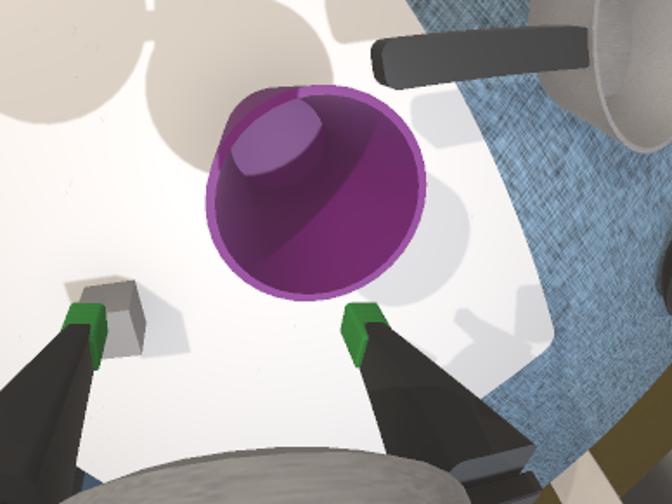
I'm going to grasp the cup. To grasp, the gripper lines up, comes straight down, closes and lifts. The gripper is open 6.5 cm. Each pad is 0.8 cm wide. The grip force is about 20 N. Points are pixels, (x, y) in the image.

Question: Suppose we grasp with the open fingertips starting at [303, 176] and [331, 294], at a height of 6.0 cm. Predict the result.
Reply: It's held firmly, and lifts cleanly.
